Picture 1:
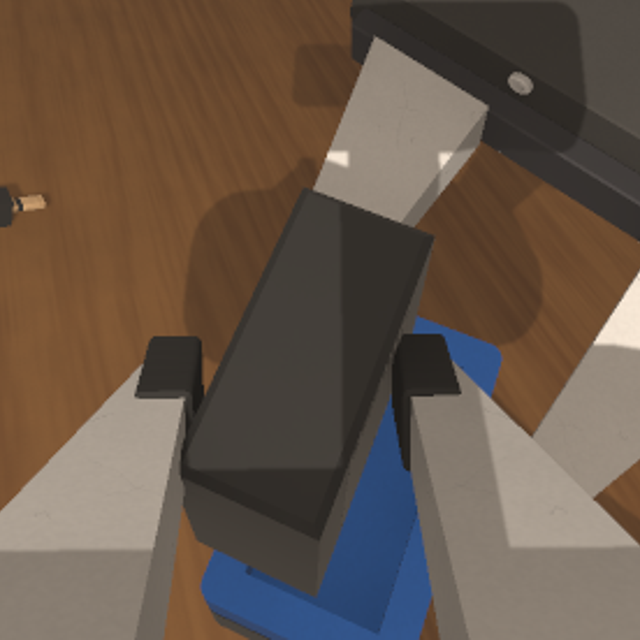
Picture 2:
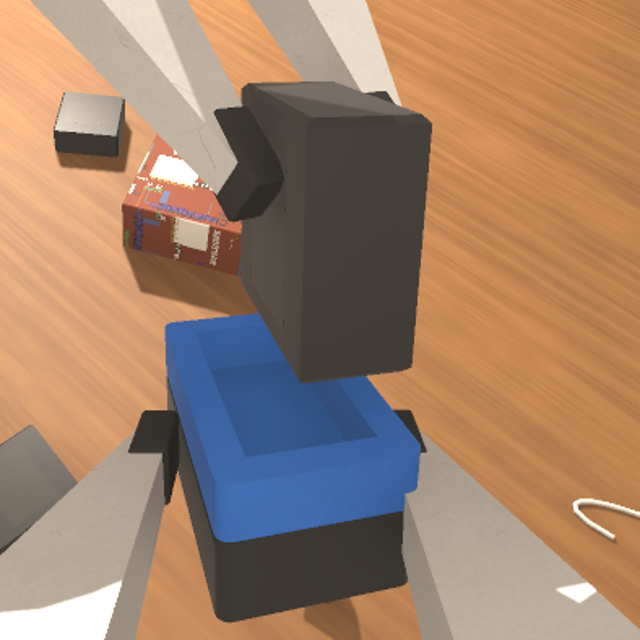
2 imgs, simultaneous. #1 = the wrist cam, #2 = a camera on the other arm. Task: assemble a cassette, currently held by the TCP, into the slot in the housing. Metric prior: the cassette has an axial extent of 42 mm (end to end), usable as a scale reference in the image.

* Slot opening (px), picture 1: (359, 464)
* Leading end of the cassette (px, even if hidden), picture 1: (309, 438)
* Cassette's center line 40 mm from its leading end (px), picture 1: (310, 348)
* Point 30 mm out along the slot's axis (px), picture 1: (369, 407)
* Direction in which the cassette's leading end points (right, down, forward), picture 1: [0.02, 0.58, 0.81]
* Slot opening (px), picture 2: (274, 377)
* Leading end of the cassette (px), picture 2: (315, 325)
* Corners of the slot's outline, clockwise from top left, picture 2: (194, 332), (294, 321), (377, 436), (245, 457)
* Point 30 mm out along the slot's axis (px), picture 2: (277, 222)
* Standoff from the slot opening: 8.8 mm
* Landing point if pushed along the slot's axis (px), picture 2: (314, 368)
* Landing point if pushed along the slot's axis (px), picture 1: (308, 454)
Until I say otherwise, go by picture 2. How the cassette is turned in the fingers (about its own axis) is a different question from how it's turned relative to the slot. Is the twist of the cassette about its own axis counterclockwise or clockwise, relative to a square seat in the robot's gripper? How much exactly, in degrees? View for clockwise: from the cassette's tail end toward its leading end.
Clockwise, 24 degrees
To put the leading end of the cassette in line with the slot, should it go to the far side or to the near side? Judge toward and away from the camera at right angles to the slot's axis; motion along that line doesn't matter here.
Near side
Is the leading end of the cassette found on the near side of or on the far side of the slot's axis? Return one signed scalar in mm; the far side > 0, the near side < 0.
4.2
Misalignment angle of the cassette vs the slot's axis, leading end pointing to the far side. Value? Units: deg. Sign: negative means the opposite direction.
0
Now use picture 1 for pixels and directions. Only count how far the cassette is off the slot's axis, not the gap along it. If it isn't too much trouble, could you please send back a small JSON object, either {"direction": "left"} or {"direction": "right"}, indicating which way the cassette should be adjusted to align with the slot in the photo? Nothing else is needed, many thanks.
{"direction": "right"}
